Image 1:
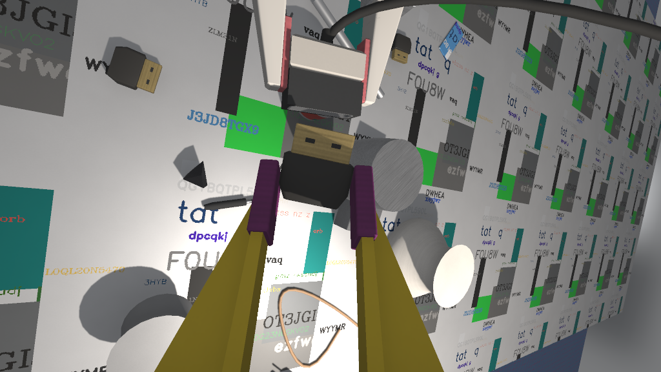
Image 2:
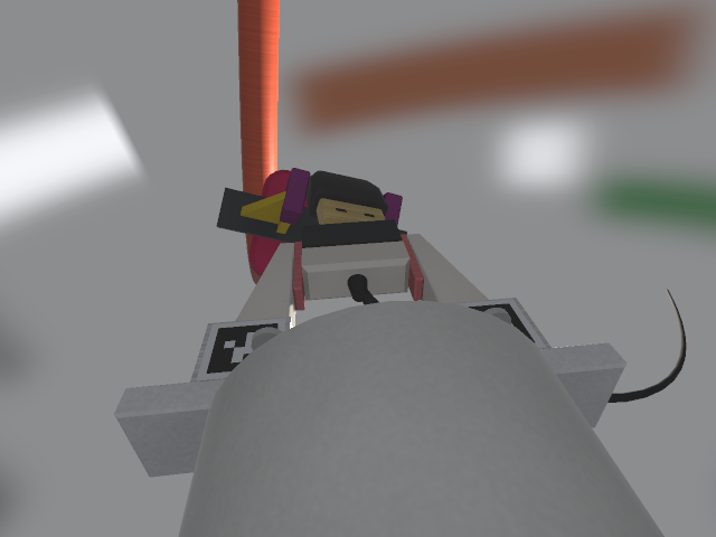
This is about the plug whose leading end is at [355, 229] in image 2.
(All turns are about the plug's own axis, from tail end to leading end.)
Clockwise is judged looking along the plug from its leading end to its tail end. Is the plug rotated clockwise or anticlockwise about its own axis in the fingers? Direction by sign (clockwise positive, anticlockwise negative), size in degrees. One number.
+1
